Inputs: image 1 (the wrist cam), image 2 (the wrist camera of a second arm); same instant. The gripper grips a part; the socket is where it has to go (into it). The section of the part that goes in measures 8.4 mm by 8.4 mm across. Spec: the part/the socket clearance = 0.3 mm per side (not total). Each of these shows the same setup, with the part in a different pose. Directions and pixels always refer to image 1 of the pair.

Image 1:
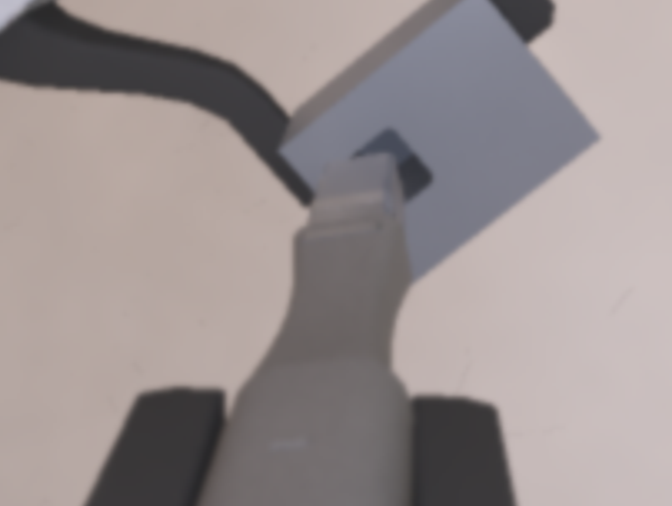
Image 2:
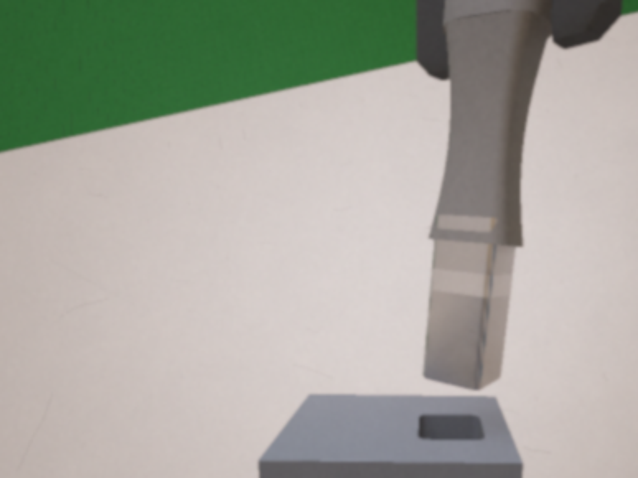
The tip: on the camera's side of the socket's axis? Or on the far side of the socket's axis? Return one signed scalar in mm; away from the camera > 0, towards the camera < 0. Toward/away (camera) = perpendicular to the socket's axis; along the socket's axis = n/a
-1
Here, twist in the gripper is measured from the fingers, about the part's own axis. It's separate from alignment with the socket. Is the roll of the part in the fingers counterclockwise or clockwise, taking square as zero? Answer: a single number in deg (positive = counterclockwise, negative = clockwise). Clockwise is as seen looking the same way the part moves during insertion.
12
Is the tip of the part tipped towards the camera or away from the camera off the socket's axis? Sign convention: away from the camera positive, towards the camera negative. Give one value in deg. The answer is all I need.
-3
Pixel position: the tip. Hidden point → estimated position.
[365, 189]
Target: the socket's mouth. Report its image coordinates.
[385, 174]
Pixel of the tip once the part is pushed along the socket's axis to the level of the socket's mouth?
[367, 169]
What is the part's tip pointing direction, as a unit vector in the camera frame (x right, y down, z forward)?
[0.07, -0.23, 0.97]
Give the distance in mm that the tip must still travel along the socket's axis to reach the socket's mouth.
8 mm

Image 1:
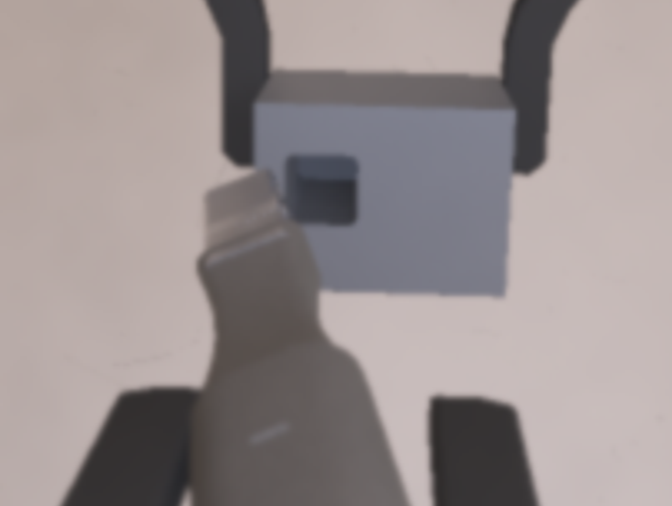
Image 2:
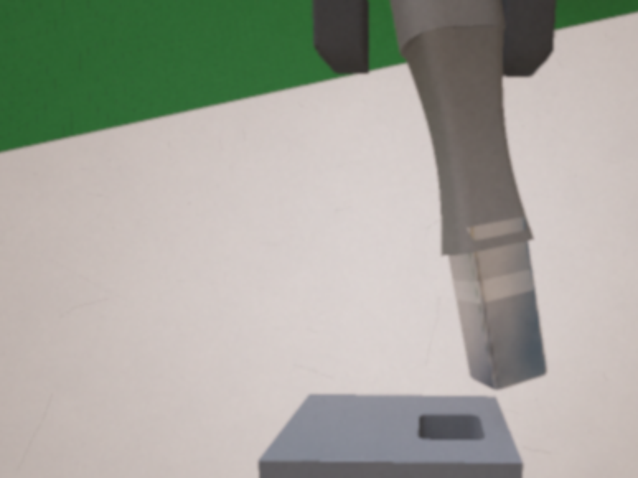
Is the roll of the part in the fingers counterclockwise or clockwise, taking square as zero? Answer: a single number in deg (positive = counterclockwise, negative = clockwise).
21
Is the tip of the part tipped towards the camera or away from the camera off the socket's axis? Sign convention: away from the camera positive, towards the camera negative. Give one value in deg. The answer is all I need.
4
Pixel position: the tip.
[248, 210]
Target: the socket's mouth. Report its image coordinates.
[321, 190]
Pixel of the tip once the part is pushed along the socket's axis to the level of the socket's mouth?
[257, 189]
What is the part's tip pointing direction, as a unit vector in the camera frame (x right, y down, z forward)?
[-0.18, -0.17, 0.97]
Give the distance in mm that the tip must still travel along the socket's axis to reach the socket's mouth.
7 mm

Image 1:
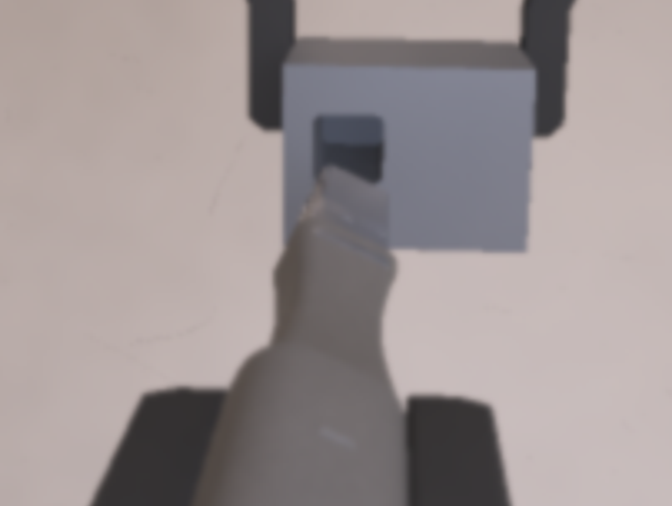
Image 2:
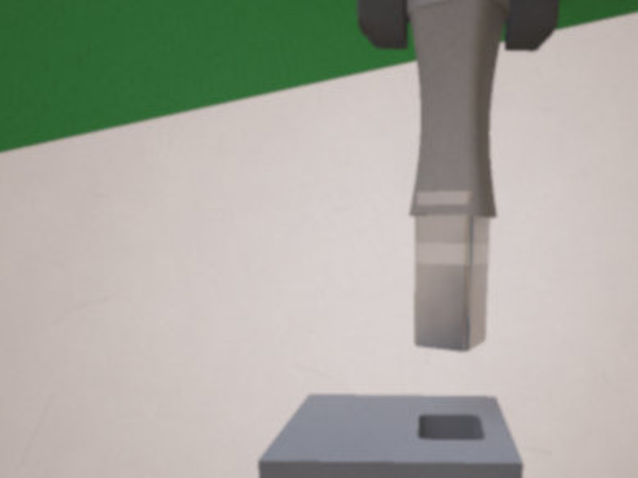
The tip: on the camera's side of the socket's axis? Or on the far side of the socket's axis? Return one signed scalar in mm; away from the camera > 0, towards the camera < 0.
4
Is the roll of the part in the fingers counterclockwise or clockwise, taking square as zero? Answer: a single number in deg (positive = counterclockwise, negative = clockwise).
-25
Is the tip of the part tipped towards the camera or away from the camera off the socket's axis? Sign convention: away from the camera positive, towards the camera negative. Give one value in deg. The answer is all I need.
0
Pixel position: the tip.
[343, 208]
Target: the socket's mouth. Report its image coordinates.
[347, 149]
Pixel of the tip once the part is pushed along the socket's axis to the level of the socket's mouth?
[348, 178]
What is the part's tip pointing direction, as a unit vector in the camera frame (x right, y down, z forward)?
[0.02, -0.17, 0.98]
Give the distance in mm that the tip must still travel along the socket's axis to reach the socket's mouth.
11 mm

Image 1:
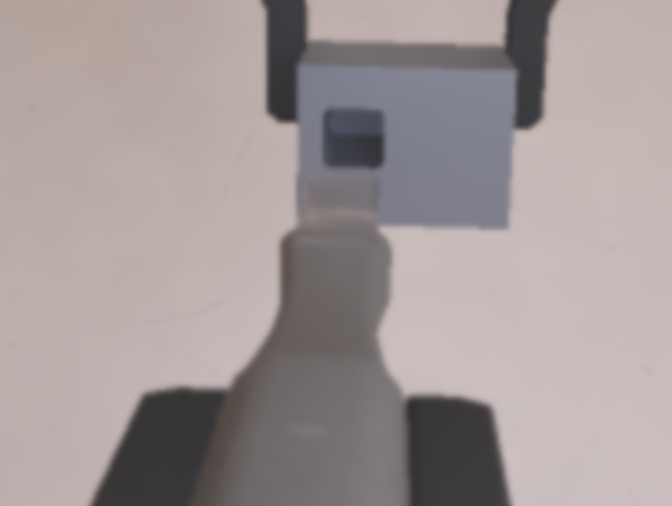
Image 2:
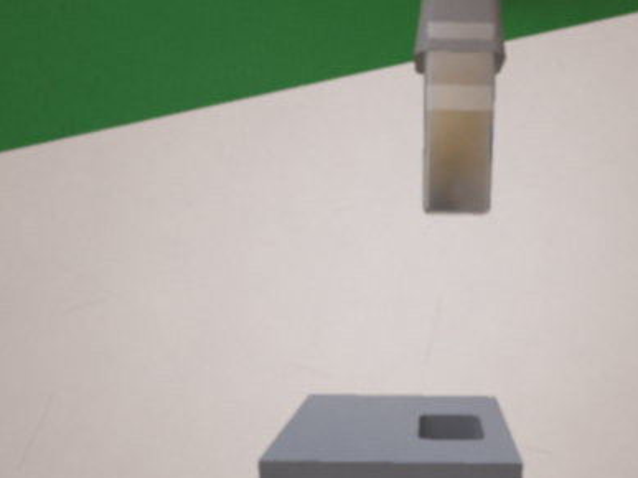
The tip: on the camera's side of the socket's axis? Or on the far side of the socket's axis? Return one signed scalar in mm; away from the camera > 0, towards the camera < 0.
0
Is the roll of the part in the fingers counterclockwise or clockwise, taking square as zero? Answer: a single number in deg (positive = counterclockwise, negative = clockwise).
0
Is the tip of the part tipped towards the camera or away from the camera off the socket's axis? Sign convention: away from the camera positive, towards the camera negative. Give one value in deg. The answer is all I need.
0
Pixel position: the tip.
[343, 208]
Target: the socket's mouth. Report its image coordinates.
[353, 138]
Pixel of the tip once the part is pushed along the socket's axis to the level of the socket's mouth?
[353, 138]
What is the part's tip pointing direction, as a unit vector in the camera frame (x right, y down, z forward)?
[0.02, -0.17, 0.98]
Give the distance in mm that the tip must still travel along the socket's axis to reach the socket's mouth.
29 mm

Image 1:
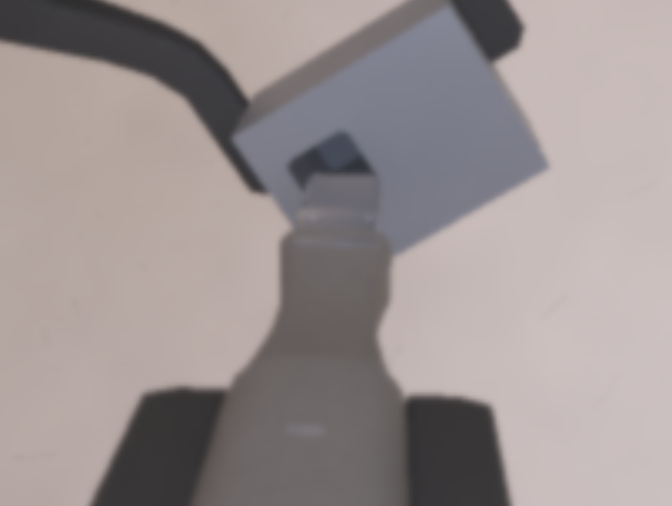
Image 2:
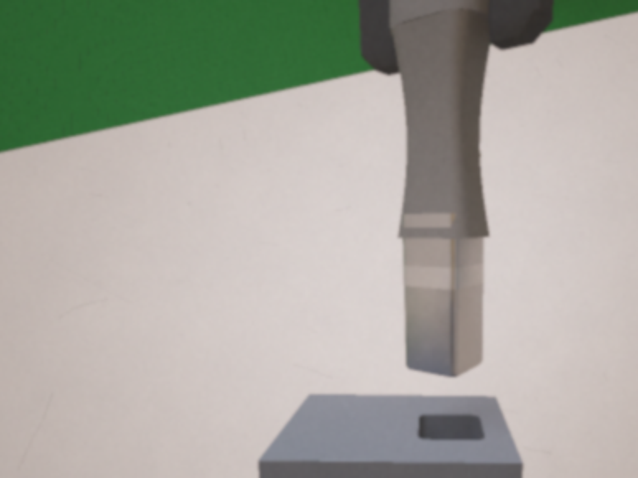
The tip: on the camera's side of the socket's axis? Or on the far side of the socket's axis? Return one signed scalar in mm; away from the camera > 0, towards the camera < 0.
1
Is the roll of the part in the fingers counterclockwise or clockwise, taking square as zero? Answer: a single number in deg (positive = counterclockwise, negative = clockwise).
0
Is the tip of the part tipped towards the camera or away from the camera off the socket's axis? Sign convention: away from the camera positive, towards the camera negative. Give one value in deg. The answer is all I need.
2
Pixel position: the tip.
[343, 208]
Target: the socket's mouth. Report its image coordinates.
[334, 175]
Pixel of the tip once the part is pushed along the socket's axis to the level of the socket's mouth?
[347, 182]
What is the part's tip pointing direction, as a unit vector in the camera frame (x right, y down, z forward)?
[0.02, -0.17, 0.98]
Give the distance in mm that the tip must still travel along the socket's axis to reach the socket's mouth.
8 mm
